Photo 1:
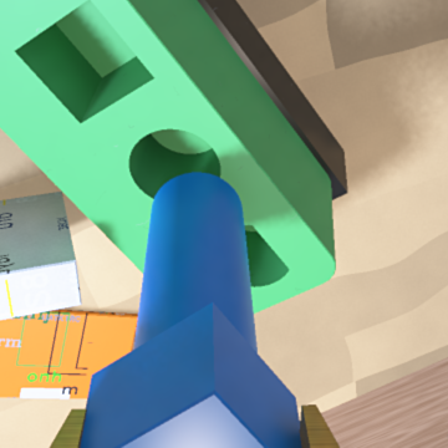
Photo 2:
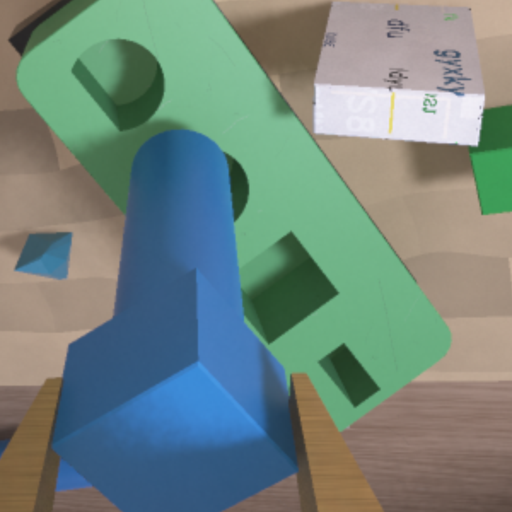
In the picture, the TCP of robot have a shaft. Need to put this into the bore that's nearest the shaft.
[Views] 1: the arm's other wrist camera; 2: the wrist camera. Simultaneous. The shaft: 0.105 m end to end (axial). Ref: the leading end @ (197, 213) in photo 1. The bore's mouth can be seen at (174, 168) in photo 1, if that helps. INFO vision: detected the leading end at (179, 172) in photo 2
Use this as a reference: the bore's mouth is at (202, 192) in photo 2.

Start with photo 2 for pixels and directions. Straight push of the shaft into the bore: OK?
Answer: Not yet. Tilt the shaft's tail end 9° right and 7° towards the camera, pivoting on its leading end. Shift the shaft 4.7 mm right and 12.5 mm away from the camera. Then slide it straight in.
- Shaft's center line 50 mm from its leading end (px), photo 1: (196, 308)
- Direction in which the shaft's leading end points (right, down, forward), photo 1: [-0.04, -0.41, 0.91]
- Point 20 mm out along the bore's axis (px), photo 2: (212, 217)
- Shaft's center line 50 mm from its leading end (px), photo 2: (178, 273)
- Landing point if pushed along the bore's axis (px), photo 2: (176, 162)
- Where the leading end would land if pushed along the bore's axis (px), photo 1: (200, 196)
